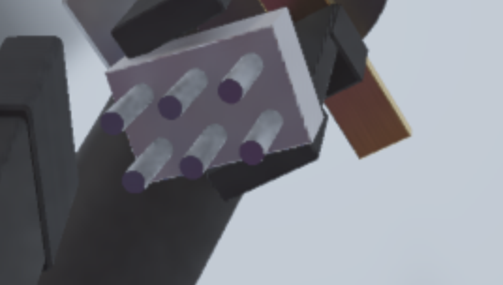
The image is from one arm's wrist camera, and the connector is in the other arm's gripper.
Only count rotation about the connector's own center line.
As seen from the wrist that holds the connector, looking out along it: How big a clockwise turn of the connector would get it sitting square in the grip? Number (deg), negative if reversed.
+11.7
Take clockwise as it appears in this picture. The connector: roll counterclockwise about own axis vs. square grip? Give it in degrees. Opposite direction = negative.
-11.7
